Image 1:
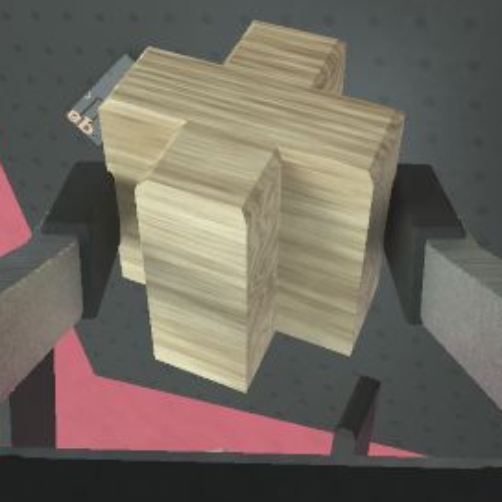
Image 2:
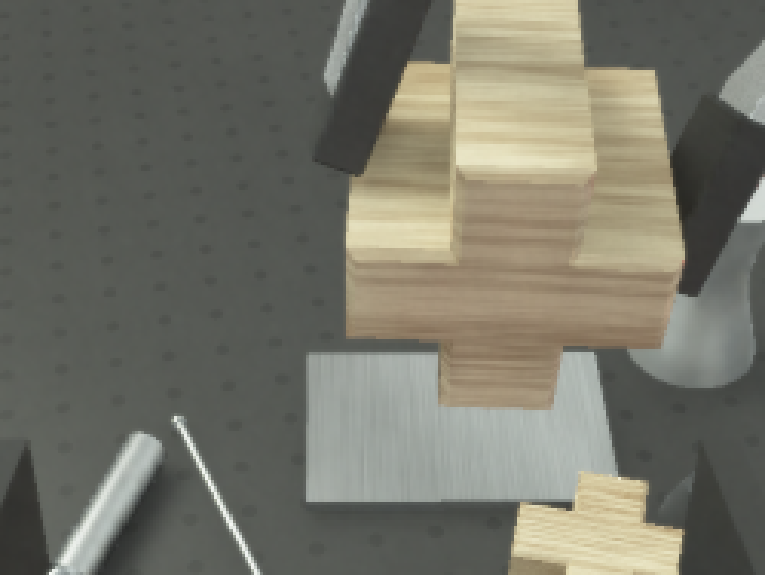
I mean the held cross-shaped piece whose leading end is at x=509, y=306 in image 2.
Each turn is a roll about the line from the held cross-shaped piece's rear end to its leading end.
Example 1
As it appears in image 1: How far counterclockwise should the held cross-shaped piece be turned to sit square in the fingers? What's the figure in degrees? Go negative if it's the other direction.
+22

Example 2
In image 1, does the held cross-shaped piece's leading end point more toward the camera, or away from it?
away
